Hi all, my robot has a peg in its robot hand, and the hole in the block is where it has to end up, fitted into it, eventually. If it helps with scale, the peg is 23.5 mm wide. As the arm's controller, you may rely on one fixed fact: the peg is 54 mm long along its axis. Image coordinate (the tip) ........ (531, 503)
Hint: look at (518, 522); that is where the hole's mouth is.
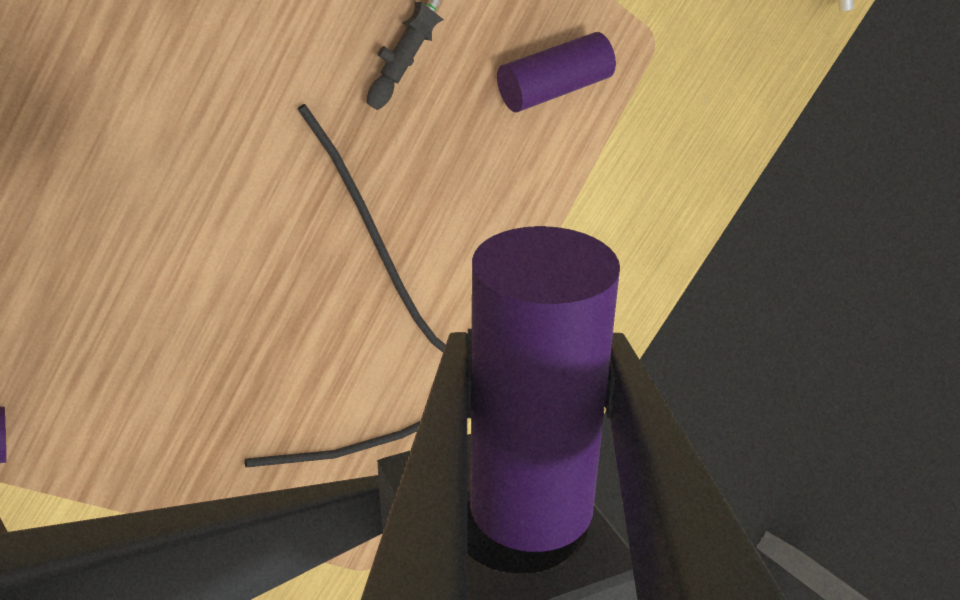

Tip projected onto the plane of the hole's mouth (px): (531, 520)
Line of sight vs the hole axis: 47°
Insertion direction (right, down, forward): [0.00, 0.87, 0.50]
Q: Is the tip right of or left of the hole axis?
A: Right
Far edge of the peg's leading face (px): (532, 460)
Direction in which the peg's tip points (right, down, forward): [-0.01, 0.83, 0.56]
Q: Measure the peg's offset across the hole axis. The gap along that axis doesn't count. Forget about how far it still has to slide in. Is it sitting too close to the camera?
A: No
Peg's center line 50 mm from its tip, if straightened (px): (539, 272)
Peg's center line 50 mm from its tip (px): (544, 284)
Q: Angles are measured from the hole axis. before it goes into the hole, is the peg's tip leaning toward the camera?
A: no
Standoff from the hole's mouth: 4.3 mm
